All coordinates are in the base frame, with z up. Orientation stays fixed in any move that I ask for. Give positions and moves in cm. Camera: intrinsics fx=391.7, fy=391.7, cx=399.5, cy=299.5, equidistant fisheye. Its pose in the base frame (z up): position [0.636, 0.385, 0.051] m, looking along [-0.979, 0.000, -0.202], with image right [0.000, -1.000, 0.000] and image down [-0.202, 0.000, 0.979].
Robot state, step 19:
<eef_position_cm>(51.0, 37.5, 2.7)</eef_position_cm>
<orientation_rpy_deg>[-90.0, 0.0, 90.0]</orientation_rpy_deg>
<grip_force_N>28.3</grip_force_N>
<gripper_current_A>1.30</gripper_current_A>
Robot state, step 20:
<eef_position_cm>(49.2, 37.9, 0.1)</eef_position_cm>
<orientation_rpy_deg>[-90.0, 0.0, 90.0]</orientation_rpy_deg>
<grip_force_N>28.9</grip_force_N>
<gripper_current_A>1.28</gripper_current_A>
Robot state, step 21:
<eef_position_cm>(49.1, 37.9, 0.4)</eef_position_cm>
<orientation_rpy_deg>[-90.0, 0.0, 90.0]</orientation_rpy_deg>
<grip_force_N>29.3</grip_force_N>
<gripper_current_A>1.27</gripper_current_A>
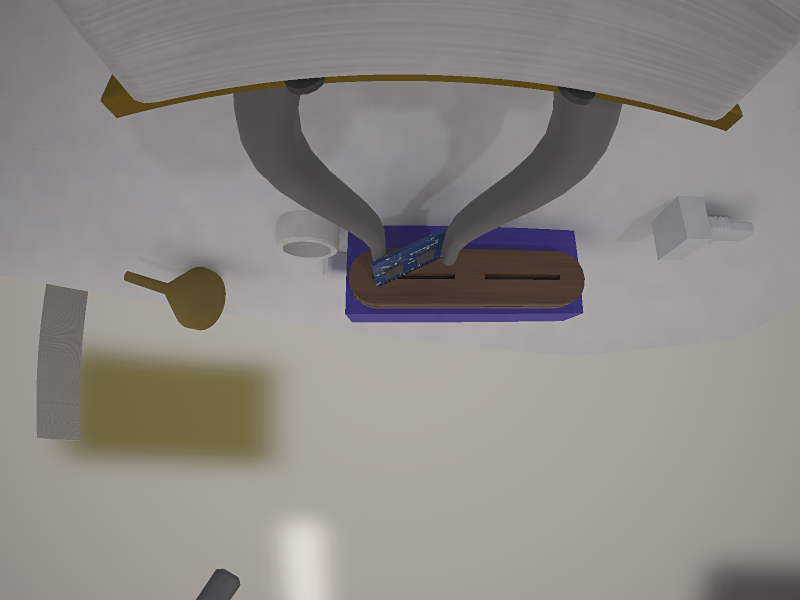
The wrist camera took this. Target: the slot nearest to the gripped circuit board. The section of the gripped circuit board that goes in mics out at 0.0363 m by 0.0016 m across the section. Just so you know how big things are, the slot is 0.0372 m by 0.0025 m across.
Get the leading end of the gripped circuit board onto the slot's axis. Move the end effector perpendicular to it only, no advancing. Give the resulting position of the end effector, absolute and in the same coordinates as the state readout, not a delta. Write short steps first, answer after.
Now at (49.1, 37.9, 0.4)
Move by (0.0, 0.0, 0.2)
x: 49.1 + 0.0 = 49.1
y: 37.9 + 0.0 = 37.9
z: 0.4 + 0.2 = 0.6
=> (49.1, 37.9, 0.6)
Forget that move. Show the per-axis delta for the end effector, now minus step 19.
(-1.9, 0.4, -2.3)
